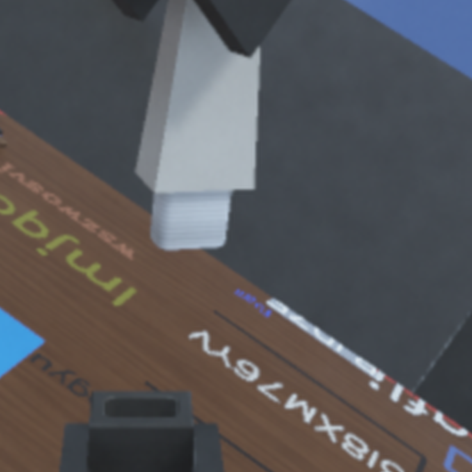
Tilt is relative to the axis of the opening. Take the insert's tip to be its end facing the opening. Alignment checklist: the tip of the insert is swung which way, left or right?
left
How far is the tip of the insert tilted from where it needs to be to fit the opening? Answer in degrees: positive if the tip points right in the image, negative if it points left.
-5°
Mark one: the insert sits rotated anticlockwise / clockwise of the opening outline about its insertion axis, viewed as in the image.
anticlockwise
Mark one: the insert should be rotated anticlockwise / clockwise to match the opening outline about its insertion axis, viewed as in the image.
clockwise
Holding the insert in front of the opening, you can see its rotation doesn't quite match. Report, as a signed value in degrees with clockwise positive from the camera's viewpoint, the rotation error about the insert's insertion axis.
-20 degrees
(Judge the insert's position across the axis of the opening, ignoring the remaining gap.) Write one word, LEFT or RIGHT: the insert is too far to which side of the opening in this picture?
RIGHT
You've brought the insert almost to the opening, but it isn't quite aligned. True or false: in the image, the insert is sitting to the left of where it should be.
False
